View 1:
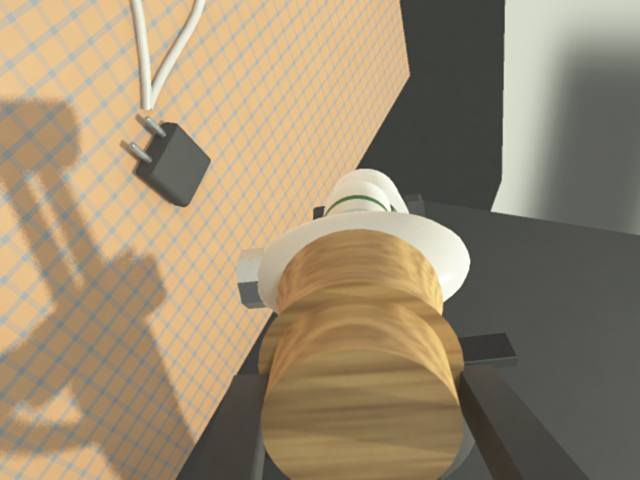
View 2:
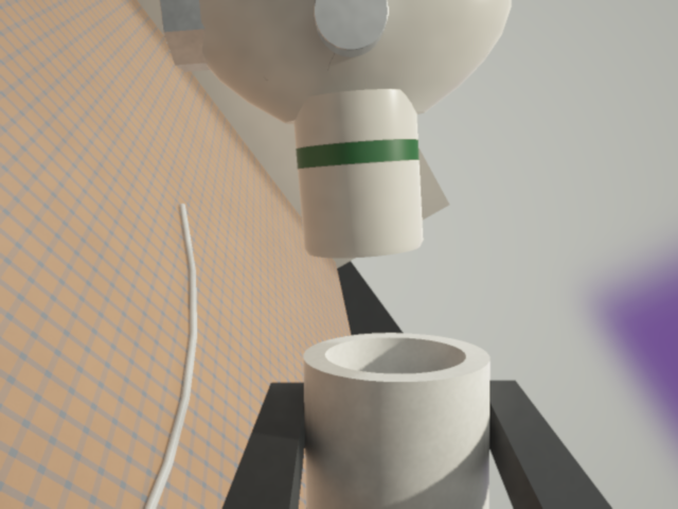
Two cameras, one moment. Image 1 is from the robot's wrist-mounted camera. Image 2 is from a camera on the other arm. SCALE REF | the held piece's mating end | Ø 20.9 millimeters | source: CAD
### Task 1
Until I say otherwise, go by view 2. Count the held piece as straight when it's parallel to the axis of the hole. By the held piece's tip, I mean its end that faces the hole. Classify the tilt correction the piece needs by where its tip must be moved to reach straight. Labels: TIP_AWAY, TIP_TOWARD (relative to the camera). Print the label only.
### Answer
TIP_TOWARD
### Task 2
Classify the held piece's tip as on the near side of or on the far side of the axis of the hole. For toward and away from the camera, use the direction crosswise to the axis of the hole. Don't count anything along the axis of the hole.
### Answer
far side
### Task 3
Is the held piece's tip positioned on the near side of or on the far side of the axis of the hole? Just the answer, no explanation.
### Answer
far side
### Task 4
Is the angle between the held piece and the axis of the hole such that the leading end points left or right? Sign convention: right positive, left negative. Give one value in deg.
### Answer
3.0
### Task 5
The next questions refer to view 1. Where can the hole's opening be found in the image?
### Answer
(370, 227)
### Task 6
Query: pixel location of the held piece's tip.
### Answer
(357, 210)
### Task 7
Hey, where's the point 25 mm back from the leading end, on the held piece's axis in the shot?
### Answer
(357, 243)
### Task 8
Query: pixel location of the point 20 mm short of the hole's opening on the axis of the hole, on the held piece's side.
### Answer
(375, 246)
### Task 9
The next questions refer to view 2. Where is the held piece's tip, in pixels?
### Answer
(363, 248)
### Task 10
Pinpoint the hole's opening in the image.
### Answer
(394, 353)
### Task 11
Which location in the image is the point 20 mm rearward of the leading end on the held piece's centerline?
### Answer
(355, 133)
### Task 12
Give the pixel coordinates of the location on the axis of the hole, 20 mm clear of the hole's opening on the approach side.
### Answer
(393, 226)
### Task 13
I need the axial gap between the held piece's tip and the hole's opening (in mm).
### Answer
15.9
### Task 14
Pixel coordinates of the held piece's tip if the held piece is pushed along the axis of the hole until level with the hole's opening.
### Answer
(364, 337)
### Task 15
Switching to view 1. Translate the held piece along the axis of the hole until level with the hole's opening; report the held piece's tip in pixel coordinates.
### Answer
(354, 198)
